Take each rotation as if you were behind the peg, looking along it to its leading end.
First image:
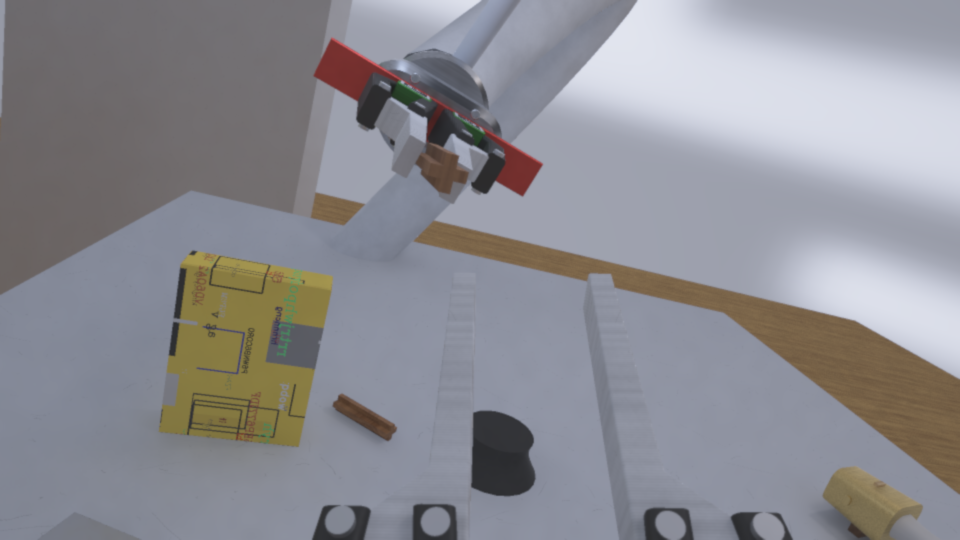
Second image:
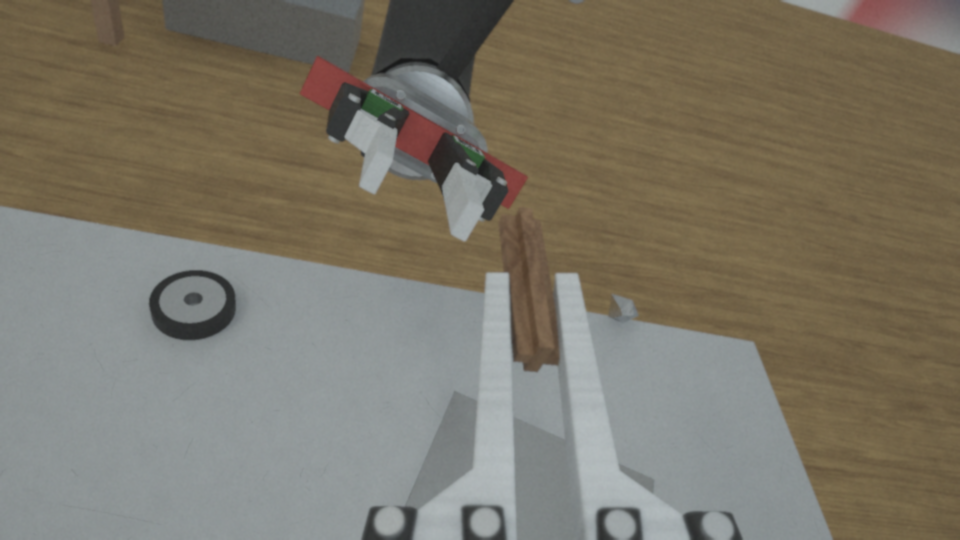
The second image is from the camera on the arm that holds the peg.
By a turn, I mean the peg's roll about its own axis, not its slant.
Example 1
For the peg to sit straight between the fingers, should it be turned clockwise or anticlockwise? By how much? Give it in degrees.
15.6 deg anticlockwise
